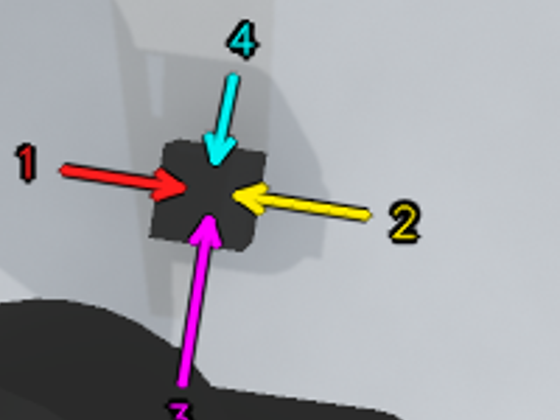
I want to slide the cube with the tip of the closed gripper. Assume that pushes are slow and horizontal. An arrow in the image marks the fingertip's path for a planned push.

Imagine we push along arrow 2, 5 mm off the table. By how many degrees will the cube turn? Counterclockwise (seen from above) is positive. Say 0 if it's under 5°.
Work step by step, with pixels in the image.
The push goes from (365, 215) to (238, 195).
In the image, it goes mostly left.
The center of mass is at (209, 193). Projected to the push's height, it's at (213, 191).
The push's line passes through the center of mass.
Pushing left, through the center of mass, slides it with almost no turn.
Answer: 0
